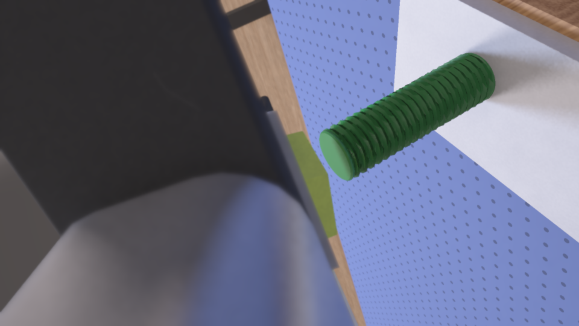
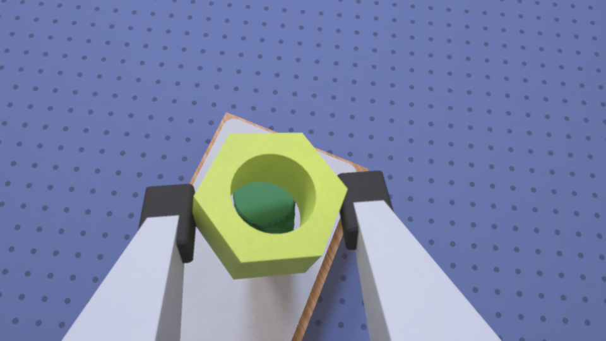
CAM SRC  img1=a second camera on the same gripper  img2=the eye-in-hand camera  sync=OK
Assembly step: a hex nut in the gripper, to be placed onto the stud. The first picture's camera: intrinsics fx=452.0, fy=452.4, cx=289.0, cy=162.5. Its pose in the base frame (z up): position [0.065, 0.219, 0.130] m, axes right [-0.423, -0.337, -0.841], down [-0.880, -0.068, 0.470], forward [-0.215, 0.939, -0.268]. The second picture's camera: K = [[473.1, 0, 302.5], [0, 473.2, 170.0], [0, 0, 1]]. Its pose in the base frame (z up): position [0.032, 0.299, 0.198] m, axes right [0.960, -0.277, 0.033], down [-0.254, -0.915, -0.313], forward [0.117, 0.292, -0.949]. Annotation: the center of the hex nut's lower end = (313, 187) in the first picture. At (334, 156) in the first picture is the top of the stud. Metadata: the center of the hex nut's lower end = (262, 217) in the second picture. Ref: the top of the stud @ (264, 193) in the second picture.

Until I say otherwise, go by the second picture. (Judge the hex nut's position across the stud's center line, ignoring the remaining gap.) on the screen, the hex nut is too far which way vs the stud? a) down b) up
a
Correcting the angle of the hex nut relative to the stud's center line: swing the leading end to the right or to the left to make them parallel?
right
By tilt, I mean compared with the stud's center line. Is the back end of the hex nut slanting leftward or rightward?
It slants rightward.
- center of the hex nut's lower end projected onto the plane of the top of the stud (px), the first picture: (351, 165)
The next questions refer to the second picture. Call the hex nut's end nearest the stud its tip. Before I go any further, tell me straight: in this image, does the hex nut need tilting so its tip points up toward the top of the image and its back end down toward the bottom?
Yes
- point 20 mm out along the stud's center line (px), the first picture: (271, 192)
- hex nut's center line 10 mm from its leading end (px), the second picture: (270, 199)
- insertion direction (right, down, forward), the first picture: [0.84, -0.47, 0.27]
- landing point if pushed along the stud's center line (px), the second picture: (265, 227)
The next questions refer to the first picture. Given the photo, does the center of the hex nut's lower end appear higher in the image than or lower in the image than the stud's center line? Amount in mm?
lower, 4 mm
